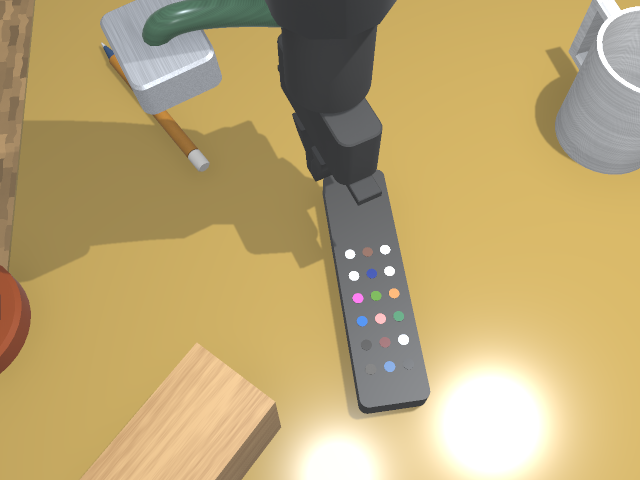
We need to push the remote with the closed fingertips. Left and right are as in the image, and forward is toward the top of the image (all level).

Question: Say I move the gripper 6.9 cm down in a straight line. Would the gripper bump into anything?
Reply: Yes
